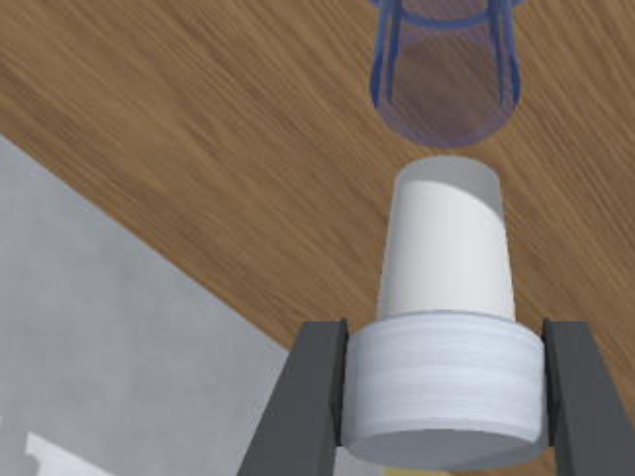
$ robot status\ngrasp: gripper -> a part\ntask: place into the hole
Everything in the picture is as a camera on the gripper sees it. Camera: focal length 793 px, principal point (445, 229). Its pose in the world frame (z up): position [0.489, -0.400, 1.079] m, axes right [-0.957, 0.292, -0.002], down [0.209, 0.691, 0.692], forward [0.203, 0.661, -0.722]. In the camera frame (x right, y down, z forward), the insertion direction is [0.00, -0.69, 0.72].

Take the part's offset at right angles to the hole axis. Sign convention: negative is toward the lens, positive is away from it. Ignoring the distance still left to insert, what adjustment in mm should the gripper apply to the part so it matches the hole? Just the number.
-5
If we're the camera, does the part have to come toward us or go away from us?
toward us
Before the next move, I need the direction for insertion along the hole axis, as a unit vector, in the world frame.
[0.00, 0.00, -1.00]
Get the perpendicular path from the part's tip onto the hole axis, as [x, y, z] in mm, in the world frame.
[-1.1, -5.0, 0.0]
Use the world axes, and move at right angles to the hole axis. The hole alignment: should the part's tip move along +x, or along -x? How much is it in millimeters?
1 mm -x
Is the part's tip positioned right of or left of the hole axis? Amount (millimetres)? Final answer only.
0 mm
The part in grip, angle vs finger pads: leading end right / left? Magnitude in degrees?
1° right
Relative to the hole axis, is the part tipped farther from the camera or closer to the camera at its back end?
Farther
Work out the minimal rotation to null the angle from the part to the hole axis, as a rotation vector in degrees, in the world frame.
[18, -6, 0]
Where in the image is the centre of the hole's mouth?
(445, 89)
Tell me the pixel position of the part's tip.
(447, 184)
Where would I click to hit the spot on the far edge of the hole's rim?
(445, 136)
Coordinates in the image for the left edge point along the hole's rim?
(385, 89)
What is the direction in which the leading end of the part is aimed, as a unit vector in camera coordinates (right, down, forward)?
[0.01, -0.89, 0.47]
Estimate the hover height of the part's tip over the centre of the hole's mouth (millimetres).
19
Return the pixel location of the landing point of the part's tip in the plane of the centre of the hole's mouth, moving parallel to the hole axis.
(447, 114)
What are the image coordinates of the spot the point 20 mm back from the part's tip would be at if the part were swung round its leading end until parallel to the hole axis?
(447, 278)
